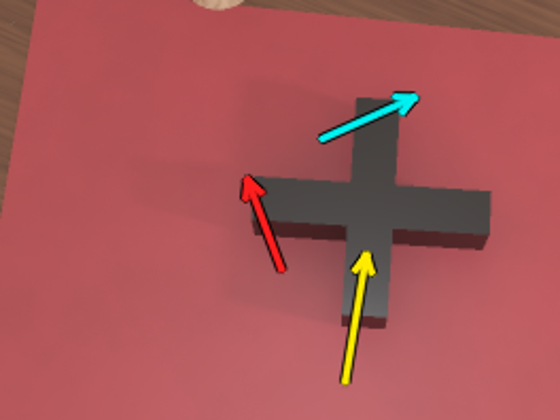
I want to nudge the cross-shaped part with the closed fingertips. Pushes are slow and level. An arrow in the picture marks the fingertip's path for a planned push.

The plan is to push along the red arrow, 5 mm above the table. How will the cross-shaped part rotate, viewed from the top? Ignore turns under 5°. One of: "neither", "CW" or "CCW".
CW

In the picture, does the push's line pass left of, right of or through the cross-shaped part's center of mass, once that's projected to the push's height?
Left of it

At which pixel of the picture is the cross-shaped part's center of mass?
[370, 213]

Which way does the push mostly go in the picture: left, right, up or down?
up

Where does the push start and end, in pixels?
From [281, 269] to [247, 179]
